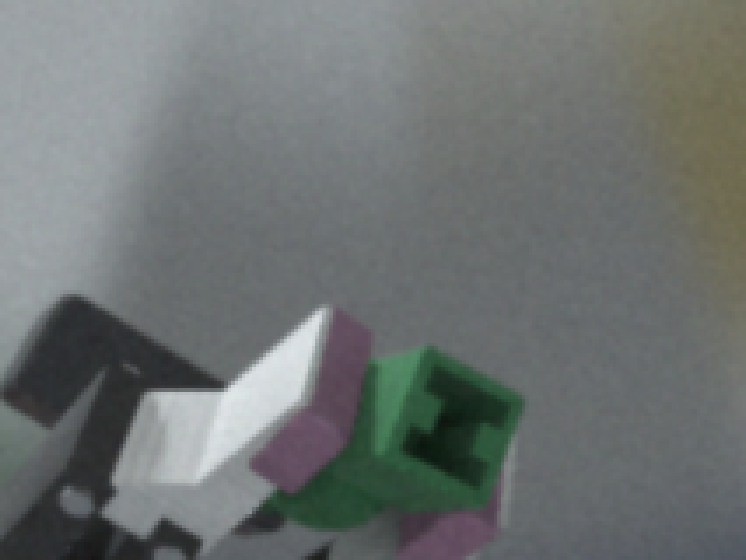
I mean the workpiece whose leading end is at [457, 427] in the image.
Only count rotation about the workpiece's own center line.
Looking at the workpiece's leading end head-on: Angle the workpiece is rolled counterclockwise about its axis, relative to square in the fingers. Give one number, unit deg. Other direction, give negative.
6
